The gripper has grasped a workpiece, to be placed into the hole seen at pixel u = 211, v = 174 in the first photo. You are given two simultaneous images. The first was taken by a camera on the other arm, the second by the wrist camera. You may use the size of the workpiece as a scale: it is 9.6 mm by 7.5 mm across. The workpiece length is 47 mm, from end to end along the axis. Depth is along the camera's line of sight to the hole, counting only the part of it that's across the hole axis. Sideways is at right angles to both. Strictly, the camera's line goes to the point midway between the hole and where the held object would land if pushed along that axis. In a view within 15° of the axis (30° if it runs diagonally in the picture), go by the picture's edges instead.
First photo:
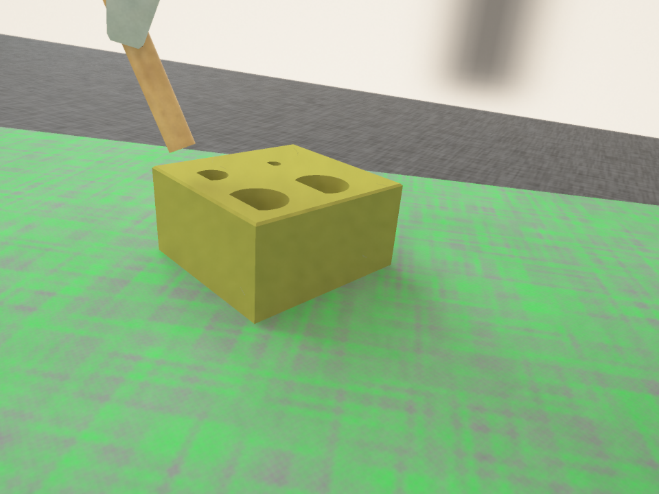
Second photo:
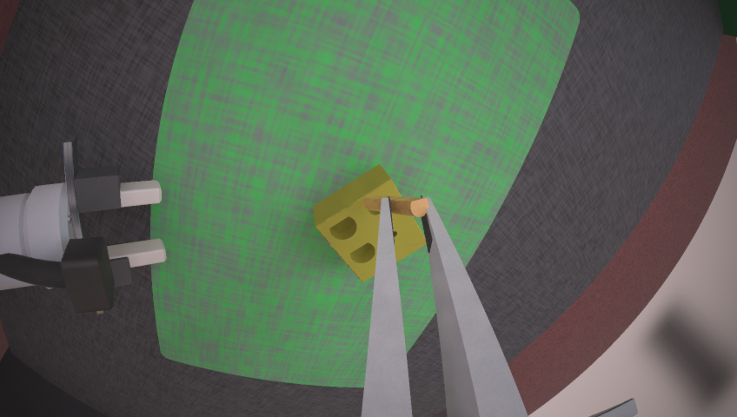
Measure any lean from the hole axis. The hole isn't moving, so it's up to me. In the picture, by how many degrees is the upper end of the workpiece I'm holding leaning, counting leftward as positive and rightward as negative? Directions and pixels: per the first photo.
21°
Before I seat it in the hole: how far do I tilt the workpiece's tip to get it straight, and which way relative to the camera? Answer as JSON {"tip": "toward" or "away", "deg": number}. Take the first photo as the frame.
{"tip": "away", "deg": 16}
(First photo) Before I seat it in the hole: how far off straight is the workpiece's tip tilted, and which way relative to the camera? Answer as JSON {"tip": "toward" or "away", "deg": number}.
{"tip": "toward", "deg": 16}
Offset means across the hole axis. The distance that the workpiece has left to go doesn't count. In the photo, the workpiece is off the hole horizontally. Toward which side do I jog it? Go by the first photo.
The right side
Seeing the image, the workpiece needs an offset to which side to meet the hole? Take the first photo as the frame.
The right
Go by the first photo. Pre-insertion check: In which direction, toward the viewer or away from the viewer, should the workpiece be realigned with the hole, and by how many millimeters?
Away from the viewer, 5 mm
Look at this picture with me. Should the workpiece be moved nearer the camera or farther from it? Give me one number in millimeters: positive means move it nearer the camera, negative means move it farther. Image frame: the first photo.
-5 mm
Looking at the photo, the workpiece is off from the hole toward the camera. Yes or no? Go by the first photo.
Yes
